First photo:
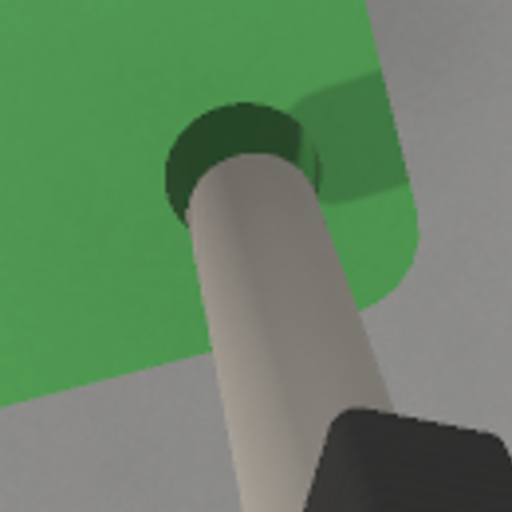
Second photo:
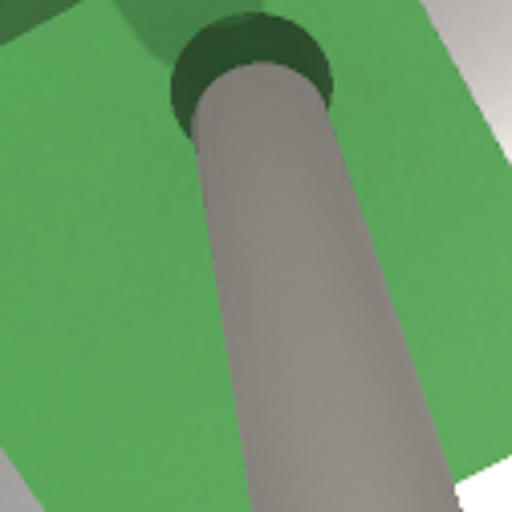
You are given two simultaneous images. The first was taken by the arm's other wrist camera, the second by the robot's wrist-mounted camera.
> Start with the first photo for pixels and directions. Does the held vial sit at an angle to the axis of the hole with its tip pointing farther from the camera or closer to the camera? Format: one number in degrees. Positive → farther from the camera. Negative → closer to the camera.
0
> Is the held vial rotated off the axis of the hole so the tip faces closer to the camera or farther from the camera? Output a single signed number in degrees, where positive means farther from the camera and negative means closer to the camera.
0
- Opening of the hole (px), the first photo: (242, 176)
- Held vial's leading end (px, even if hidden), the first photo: (251, 207)
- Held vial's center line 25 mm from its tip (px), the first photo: (302, 393)
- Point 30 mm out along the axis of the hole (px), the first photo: (301, 389)
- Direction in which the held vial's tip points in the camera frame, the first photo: [-0.02, -0.32, 0.95]
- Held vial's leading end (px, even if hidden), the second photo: (259, 120)
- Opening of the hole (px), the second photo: (251, 89)
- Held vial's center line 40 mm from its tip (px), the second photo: (344, 466)
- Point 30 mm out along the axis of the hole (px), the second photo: (303, 299)
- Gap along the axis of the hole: 5.5 mm
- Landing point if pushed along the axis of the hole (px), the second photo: (251, 89)
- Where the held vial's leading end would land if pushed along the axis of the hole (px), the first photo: (242, 176)
